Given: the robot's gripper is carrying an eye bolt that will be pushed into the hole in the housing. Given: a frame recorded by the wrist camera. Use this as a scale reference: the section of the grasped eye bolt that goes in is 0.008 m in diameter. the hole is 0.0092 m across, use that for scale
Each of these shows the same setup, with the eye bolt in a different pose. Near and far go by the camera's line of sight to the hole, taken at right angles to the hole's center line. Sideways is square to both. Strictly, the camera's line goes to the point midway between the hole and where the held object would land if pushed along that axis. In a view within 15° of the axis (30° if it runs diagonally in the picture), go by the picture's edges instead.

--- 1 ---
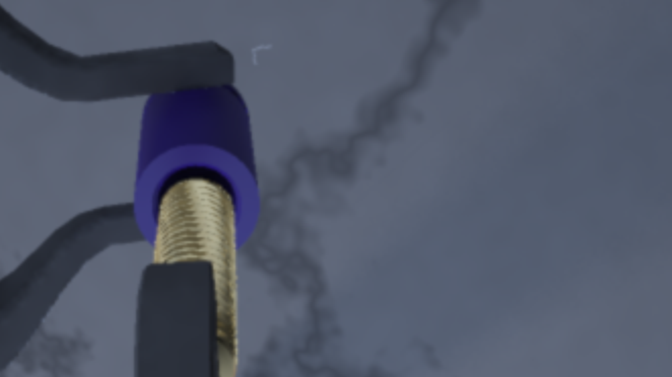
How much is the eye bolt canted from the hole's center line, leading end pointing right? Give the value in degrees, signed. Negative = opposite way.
1.5
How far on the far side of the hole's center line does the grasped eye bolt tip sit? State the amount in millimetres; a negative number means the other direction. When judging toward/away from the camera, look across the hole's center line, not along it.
-3.5

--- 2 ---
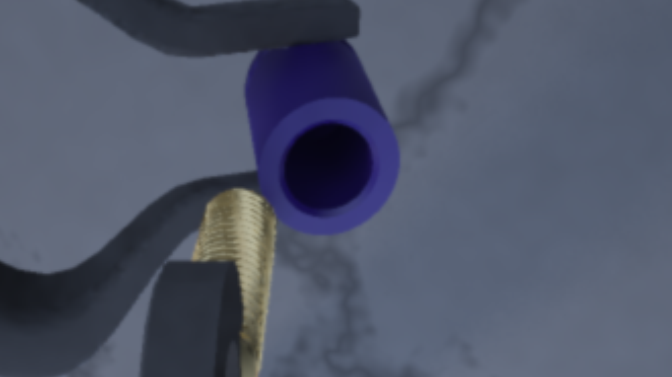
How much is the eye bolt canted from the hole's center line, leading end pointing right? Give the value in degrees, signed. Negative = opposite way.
7.7
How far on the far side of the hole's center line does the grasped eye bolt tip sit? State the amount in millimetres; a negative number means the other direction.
2.9

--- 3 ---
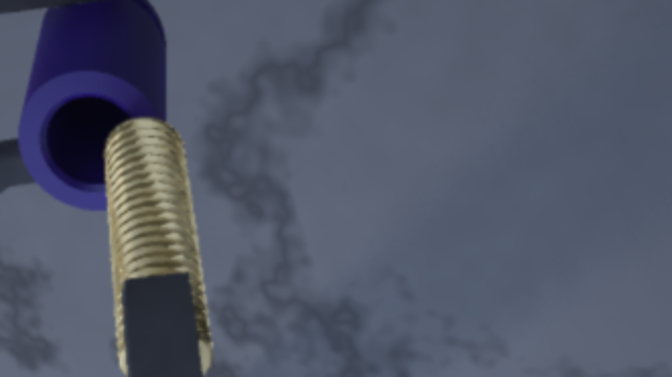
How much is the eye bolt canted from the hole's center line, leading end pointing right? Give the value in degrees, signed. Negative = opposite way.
-5.5

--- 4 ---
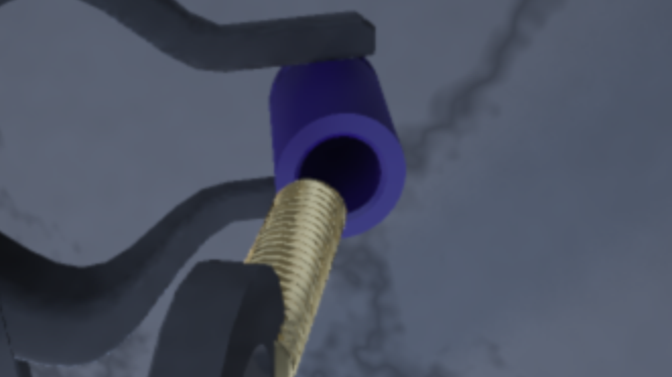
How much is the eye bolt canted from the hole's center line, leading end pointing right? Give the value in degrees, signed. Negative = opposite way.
14.4
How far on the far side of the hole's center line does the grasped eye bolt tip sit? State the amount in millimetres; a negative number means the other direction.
-1.3

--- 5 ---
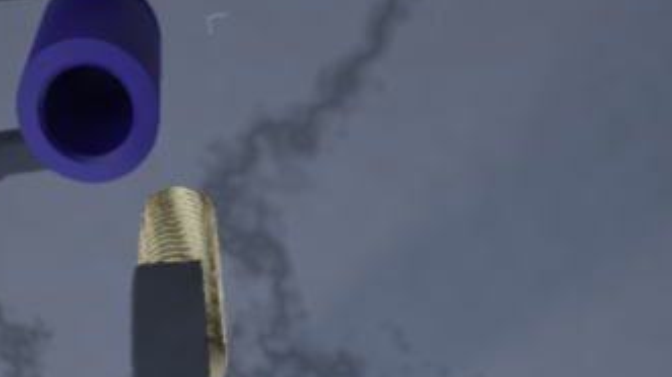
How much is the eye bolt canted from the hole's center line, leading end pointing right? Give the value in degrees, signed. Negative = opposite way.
0.0
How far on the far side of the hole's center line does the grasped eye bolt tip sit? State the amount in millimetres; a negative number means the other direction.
8.4

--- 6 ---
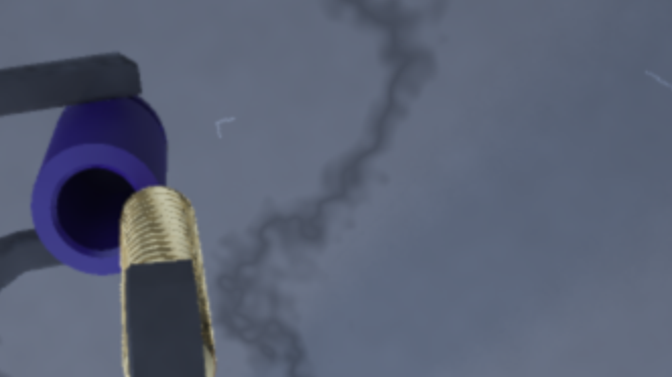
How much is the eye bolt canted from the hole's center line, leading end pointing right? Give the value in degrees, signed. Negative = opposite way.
-3.7
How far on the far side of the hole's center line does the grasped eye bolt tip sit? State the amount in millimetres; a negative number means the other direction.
-1.2

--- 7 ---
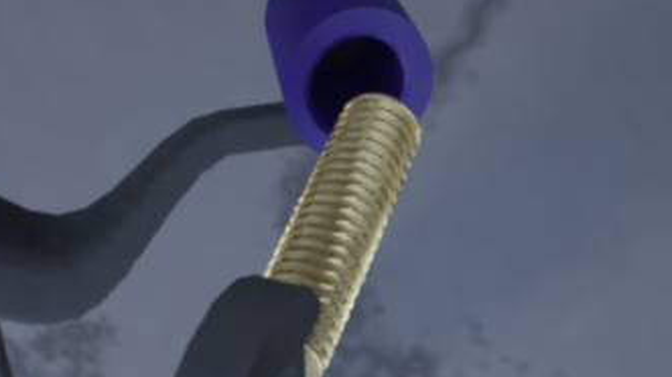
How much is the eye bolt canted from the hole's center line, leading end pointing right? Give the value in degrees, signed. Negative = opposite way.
32.5
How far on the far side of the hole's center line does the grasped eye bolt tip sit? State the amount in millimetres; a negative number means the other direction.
1.8

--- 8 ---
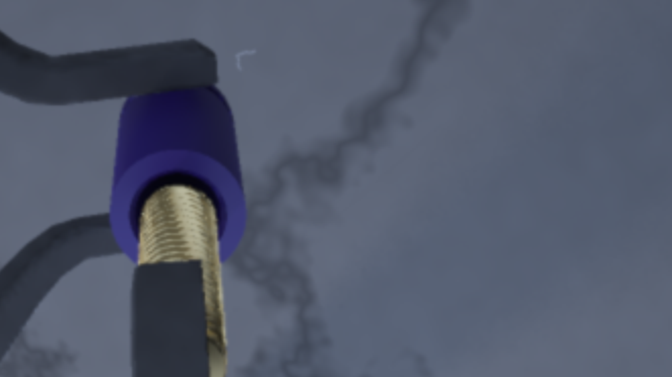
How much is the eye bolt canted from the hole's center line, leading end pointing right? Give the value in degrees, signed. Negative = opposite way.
0.0
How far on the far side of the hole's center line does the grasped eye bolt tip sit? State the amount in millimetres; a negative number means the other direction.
0.0
